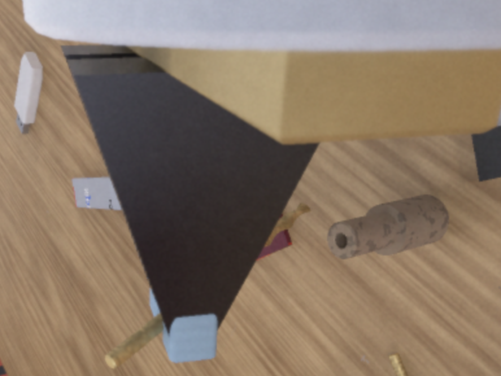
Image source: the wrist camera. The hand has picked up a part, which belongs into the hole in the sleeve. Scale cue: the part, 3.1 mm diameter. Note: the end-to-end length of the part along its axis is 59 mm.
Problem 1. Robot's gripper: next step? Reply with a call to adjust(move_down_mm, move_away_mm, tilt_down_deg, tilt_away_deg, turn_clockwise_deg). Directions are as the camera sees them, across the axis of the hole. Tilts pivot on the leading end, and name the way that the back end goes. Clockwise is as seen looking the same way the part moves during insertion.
adjust(9.4, 5.2, -20, 2, 0)
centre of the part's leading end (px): (305, 207)
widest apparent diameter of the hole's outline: 16 px
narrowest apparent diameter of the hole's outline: 12 px
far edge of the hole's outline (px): (334, 241)
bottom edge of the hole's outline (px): (342, 248)
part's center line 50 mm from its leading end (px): (144, 334)
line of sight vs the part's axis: 45.9°
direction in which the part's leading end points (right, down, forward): [0.71, -0.54, 0.46]
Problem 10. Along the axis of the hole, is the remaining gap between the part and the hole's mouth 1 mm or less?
no
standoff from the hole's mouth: 14.0 mm
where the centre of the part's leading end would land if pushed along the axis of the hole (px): (349, 198)
